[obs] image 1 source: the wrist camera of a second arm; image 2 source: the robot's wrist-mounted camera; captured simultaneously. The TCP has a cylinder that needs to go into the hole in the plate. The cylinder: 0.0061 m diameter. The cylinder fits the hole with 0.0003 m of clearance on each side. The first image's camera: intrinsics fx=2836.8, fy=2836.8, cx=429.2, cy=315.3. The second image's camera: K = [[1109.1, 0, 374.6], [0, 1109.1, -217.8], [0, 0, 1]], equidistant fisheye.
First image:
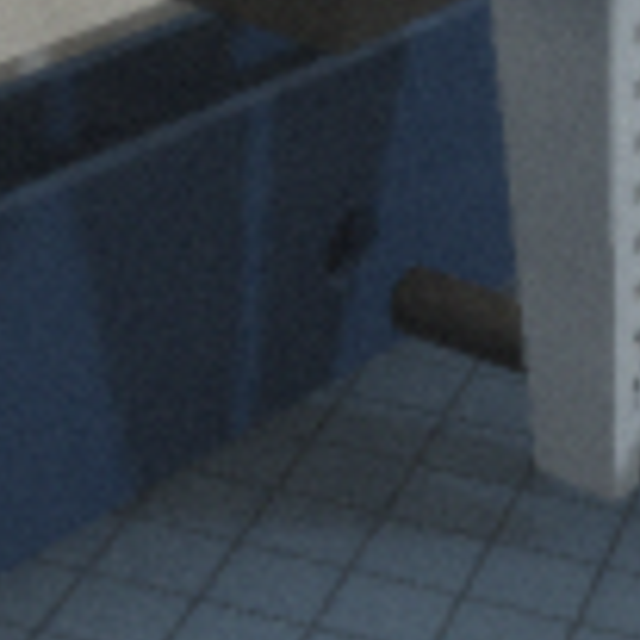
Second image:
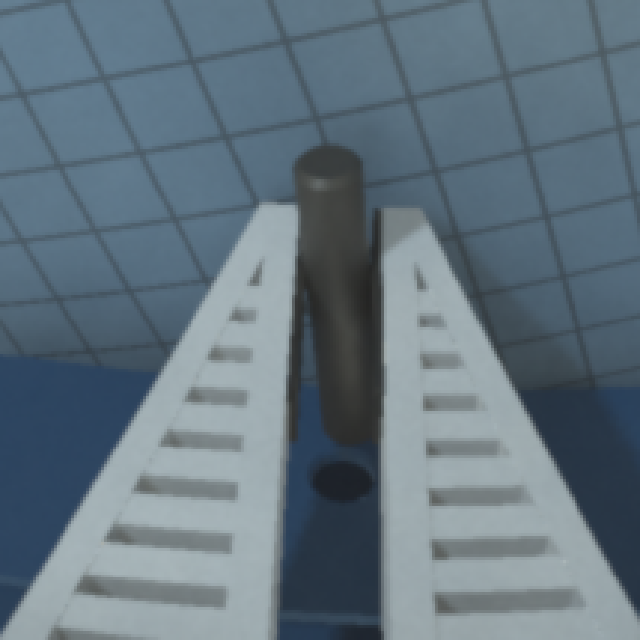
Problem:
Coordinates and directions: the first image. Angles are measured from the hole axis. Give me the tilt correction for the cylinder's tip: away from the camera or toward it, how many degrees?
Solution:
Away from the camera, 3.2°
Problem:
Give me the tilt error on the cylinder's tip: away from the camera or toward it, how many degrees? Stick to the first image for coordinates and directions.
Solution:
Toward the camera, 3.2°
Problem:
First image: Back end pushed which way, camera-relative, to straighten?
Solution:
Toward the camera.
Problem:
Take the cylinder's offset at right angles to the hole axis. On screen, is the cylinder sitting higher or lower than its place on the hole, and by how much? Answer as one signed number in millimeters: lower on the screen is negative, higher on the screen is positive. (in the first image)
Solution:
-2.5 mm
